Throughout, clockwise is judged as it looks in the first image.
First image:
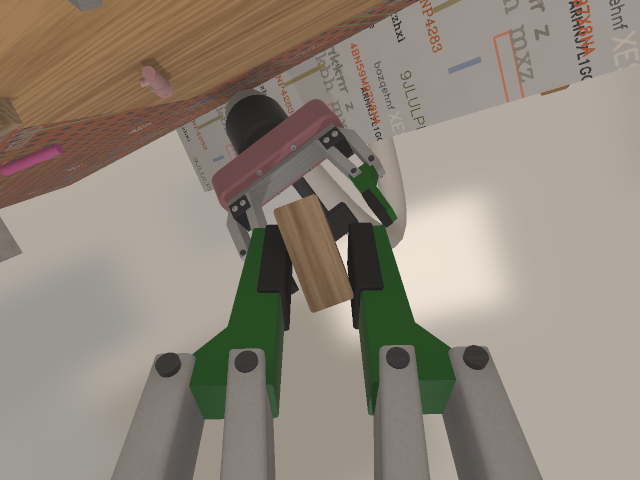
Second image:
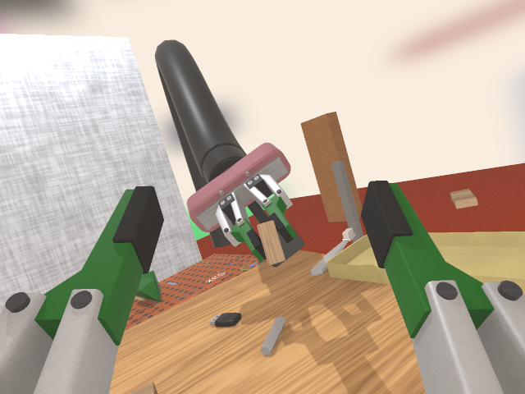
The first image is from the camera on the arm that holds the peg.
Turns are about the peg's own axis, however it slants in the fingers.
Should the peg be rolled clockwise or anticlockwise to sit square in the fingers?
clockwise
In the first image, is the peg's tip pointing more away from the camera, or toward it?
away
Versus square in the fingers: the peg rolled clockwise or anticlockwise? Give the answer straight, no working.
anticlockwise
